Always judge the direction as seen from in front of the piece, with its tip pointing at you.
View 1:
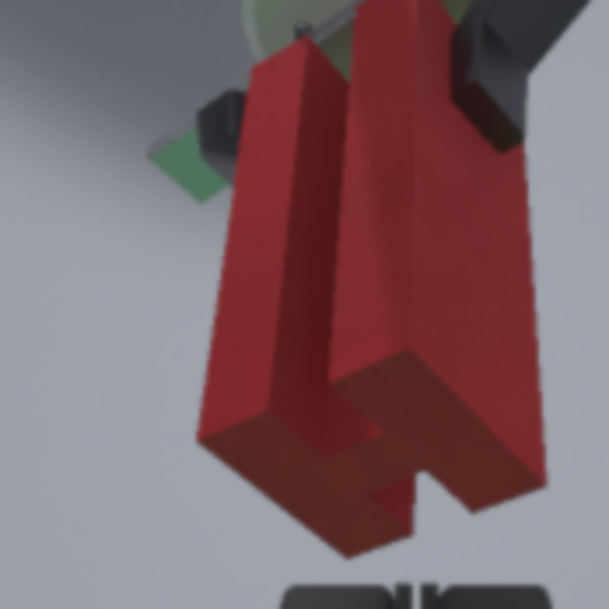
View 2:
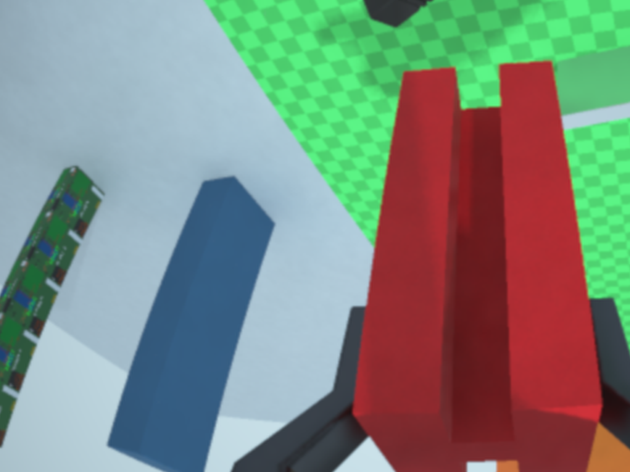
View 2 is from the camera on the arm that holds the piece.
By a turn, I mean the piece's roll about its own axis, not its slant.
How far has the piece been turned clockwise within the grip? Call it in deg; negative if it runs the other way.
4
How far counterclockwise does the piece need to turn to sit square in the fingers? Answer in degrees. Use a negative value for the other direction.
4
